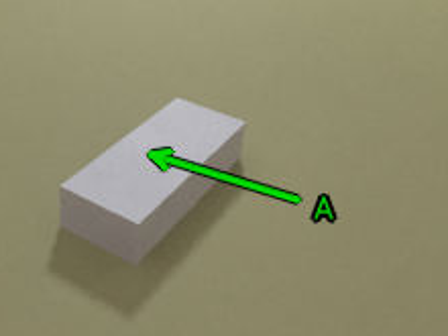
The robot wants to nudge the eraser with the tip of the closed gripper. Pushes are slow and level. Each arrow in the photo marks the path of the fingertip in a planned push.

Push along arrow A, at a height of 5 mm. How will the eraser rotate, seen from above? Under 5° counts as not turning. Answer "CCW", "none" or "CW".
CCW

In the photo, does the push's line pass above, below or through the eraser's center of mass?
Above it

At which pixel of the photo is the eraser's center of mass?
(158, 170)

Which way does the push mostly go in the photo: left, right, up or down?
left

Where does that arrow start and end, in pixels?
From (297, 199) to (152, 154)
